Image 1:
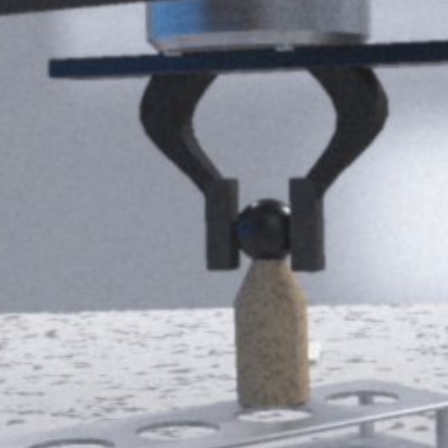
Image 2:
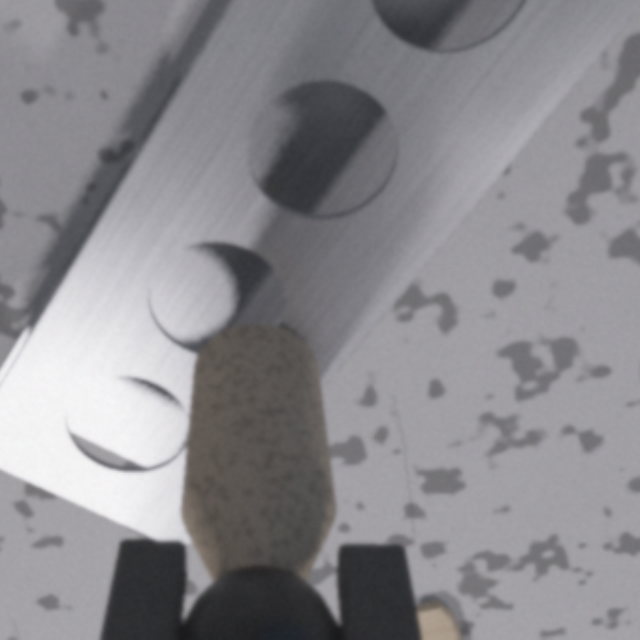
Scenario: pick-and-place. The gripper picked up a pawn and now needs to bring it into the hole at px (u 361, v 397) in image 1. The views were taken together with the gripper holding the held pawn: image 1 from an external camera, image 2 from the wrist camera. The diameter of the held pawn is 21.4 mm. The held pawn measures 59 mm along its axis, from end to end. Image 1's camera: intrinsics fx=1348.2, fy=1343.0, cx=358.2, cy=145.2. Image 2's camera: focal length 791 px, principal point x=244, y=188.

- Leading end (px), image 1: x=273, y=400
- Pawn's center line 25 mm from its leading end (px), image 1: x=270, y=314
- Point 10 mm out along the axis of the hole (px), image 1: x=361, y=363
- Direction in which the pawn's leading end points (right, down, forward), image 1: [0.04, 1.00, -0.02]
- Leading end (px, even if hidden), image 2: x=255, y=373
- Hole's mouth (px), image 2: x=127, y=426
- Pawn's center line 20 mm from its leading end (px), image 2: x=257, y=463
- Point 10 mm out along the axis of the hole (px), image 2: x=117, y=468
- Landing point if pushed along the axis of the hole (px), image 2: x=255, y=372
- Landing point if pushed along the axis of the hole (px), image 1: x=273, y=402
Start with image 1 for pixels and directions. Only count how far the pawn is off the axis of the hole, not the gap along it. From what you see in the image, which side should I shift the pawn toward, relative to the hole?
The right
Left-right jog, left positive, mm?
-25.6 mm
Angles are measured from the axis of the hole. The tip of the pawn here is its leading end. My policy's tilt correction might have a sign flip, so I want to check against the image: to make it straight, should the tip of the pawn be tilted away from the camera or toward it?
The tip should be tilted away from the camera.
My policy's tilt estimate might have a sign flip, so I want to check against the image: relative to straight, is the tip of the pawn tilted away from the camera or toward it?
The tip is tilted toward the camera.
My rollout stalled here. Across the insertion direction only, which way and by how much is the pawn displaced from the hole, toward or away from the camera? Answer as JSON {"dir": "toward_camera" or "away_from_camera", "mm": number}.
{"dir": "toward_camera", "mm": 2.5}
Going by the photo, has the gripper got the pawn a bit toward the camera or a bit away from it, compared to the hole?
A bit toward the camera, 2.5 mm.
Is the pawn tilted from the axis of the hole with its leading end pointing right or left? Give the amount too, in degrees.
0.9° right
